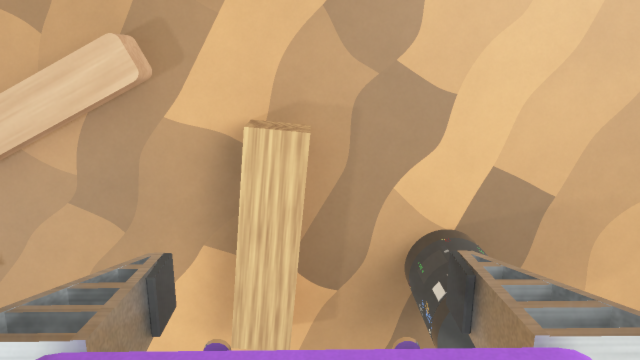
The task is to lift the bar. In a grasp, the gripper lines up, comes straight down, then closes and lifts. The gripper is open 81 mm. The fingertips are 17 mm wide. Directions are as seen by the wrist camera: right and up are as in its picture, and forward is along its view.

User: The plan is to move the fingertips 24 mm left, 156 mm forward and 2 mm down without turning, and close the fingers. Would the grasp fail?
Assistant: No.

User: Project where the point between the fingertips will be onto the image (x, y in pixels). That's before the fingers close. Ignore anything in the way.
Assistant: (277, 229)

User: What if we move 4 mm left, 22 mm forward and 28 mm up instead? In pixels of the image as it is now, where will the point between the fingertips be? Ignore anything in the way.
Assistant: (301, 183)

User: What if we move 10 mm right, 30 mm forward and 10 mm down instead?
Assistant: (339, 288)
